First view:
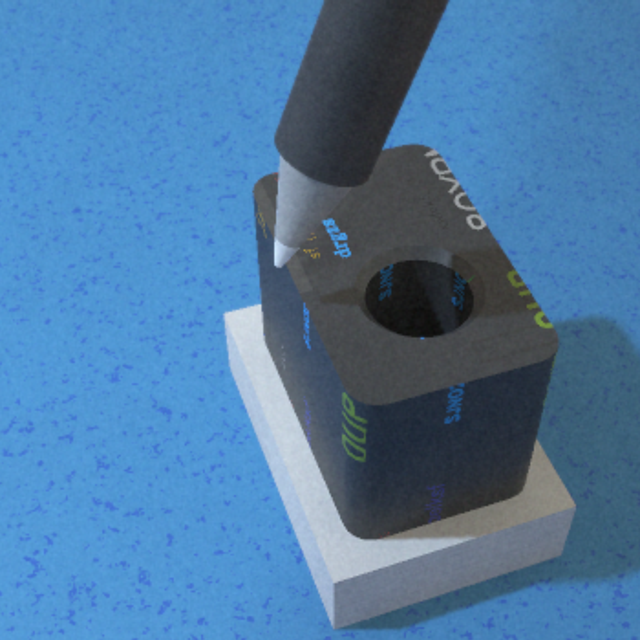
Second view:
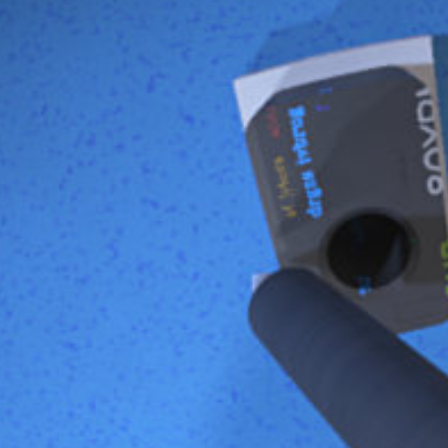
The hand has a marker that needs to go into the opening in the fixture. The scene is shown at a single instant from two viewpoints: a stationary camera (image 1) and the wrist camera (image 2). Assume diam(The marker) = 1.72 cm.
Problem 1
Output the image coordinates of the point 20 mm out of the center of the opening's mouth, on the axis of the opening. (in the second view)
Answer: x=374, y=285
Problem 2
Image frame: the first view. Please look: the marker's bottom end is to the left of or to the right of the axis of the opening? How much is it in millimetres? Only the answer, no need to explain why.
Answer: 26 mm left
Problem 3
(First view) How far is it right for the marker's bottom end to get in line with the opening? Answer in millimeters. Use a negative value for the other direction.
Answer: 26
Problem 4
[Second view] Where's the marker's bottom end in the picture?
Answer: x=256, y=277
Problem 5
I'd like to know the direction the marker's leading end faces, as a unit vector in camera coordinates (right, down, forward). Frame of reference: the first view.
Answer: [-0.38, 0.66, 0.65]
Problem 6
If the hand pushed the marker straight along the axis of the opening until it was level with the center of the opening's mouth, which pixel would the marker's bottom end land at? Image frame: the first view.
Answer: x=280, y=302
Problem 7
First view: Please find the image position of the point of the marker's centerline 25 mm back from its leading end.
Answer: x=325, y=149
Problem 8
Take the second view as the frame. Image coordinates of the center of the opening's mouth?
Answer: x=369, y=254
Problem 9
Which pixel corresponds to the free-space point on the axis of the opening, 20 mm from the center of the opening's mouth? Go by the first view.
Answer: x=427, y=207
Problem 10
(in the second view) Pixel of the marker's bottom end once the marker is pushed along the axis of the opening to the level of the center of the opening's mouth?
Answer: x=260, y=262
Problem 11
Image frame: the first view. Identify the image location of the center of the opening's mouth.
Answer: x=420, y=290
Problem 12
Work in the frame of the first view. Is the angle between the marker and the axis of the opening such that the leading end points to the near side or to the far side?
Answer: Near side
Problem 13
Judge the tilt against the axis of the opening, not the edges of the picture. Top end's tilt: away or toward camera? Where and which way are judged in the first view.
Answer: away
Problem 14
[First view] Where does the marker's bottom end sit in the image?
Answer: x=278, y=264
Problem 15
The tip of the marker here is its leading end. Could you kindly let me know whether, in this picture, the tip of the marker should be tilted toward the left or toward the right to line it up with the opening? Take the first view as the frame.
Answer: The tip should be tilted toward the right.
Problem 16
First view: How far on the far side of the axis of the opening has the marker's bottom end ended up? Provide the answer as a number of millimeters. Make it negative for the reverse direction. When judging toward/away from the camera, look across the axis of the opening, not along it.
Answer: -4
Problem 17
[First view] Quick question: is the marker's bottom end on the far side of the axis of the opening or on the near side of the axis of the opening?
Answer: Near side
